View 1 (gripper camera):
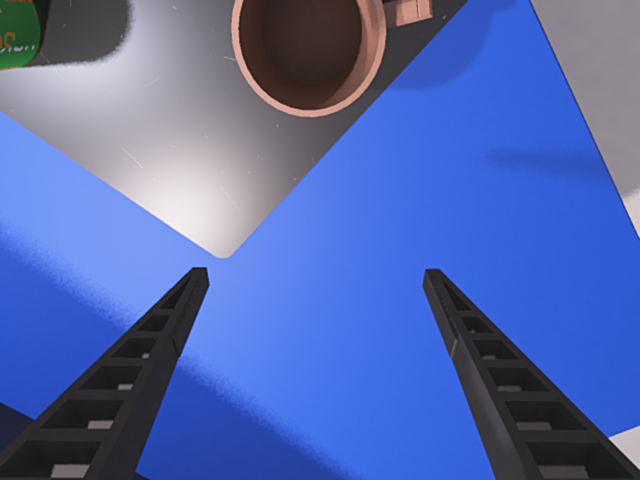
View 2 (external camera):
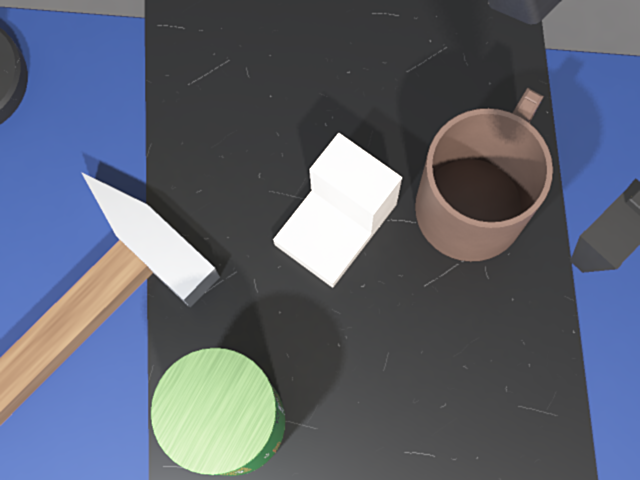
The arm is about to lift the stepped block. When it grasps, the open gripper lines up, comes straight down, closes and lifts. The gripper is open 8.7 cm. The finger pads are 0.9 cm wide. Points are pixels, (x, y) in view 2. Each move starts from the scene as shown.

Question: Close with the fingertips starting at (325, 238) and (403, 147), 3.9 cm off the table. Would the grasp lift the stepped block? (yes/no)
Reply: yes

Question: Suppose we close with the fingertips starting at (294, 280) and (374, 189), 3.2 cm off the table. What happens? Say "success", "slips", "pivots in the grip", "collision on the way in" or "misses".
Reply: collision on the way in

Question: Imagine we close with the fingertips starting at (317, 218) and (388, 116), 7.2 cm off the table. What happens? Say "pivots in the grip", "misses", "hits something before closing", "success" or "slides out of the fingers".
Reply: misses

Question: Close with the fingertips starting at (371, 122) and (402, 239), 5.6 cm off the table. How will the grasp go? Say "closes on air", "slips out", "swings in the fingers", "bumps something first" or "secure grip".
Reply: slips out

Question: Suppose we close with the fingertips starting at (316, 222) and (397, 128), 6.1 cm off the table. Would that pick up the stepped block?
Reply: Yes

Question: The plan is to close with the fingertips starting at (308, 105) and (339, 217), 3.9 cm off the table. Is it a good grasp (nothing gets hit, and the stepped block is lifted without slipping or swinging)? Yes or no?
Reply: No

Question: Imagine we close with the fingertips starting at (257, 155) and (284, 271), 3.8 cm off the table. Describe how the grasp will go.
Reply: The fingers miss it, and close on air.
